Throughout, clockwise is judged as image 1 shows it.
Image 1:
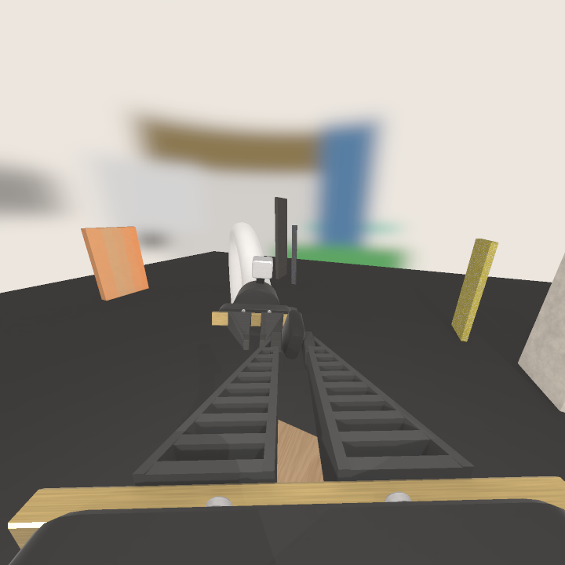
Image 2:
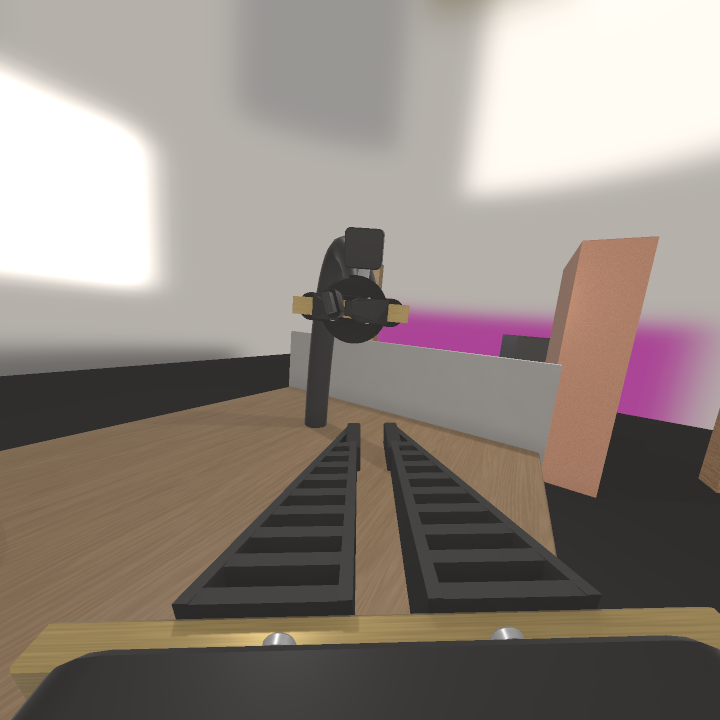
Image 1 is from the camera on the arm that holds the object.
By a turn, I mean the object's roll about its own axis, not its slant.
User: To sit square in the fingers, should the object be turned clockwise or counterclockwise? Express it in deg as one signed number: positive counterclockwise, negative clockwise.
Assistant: 18

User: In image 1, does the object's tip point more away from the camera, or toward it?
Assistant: away
